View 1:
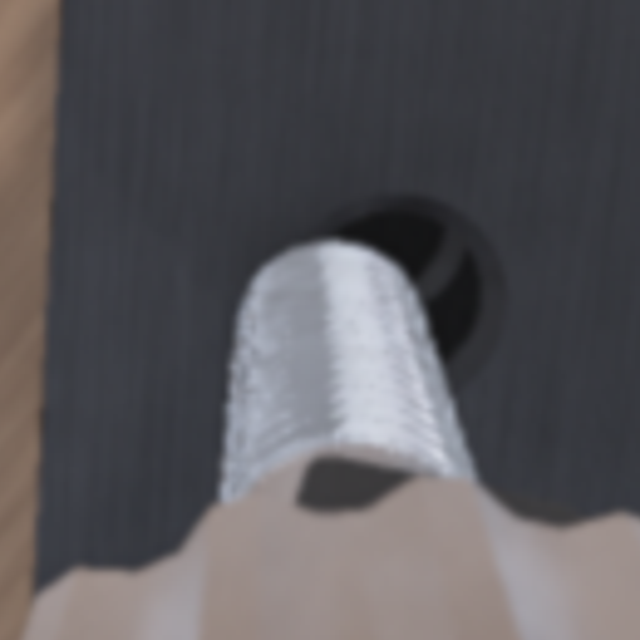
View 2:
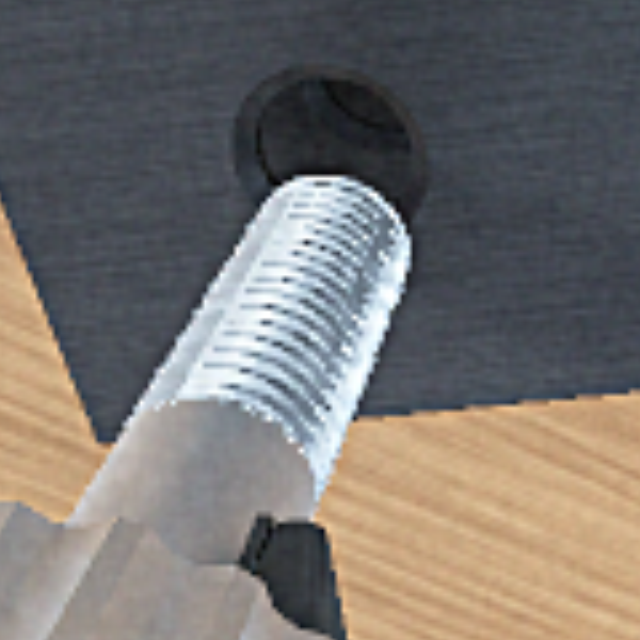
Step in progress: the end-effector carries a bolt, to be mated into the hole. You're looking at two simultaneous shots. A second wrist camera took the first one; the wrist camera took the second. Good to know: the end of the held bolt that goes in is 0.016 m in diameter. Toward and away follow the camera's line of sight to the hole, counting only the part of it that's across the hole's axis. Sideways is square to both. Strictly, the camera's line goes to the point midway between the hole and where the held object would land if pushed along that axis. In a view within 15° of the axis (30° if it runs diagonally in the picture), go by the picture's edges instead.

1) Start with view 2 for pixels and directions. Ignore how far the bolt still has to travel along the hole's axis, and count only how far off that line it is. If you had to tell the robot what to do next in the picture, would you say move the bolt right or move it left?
I'd say move it left.

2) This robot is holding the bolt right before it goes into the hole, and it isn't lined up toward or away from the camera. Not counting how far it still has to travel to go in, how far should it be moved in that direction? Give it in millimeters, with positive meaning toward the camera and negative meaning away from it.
+5 mm
